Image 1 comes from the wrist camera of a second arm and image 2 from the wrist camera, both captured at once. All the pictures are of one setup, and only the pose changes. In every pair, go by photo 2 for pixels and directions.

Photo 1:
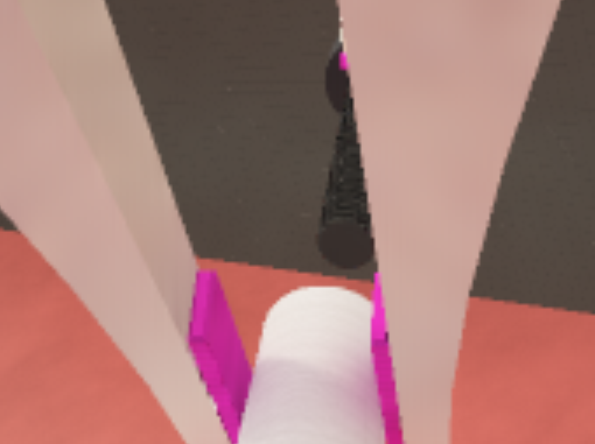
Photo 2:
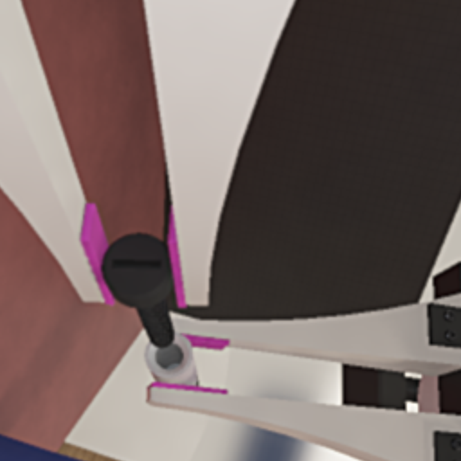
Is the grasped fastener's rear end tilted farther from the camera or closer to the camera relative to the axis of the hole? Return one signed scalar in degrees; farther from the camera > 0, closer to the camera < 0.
0
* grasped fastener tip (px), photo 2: [162, 336]
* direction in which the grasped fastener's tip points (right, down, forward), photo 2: [0.04, 0.24, 0.97]

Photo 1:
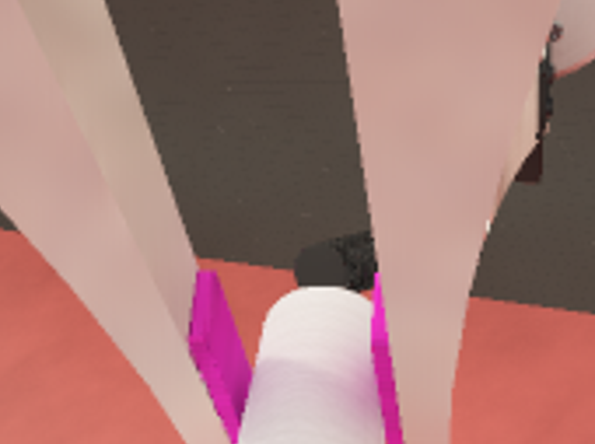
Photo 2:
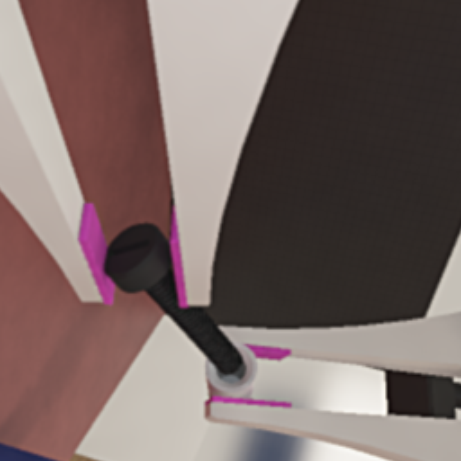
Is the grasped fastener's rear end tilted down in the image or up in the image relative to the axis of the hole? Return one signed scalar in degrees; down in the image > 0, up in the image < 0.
-17
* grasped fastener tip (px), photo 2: [231, 363]
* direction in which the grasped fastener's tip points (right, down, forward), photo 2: [0.47, 0.48, 0.74]

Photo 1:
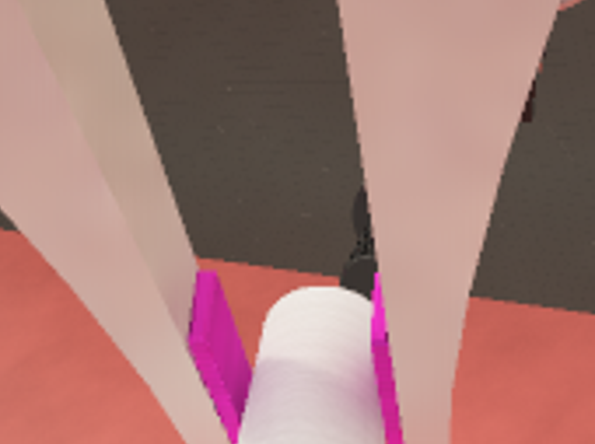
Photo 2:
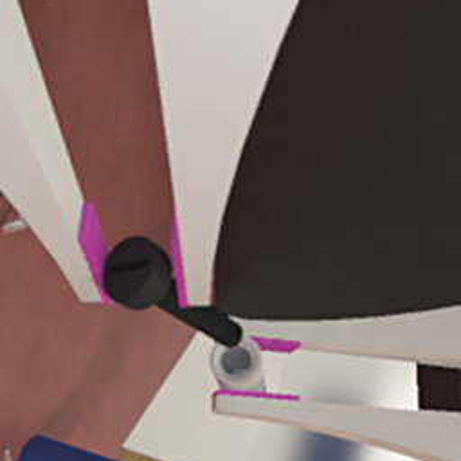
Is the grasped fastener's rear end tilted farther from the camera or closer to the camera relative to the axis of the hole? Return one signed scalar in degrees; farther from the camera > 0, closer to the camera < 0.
7
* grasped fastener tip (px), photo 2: [231, 335]
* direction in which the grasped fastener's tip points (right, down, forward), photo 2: [0.48, 0.23, 0.84]

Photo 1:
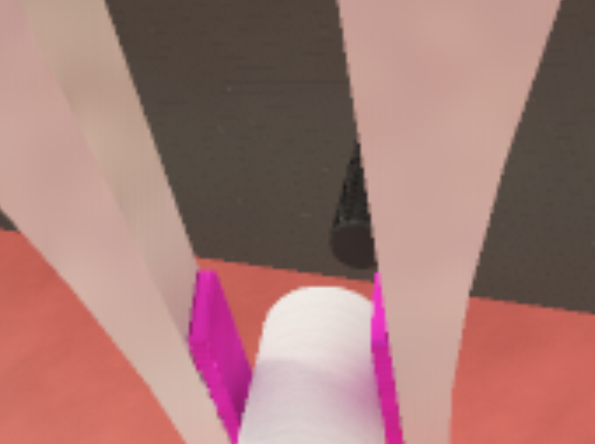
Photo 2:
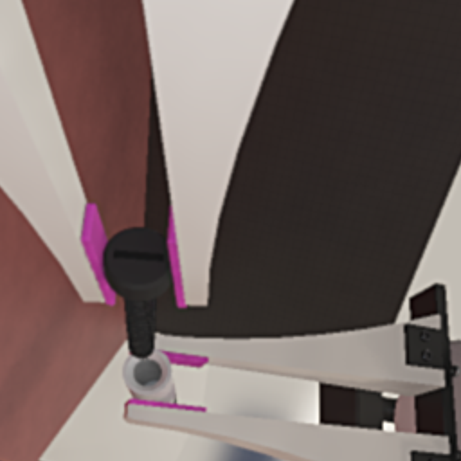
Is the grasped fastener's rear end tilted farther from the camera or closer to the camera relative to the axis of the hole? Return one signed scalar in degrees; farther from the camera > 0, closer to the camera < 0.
2
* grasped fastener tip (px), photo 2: [141, 347]
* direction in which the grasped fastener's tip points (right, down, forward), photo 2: [-0.09, 0.34, 0.94]
